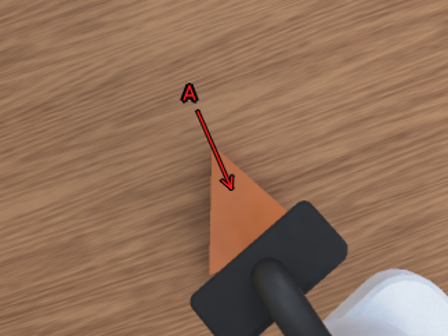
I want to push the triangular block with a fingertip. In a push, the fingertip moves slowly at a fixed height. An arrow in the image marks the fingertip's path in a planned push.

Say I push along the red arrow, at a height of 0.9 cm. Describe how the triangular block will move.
It slides along with almost no turn.
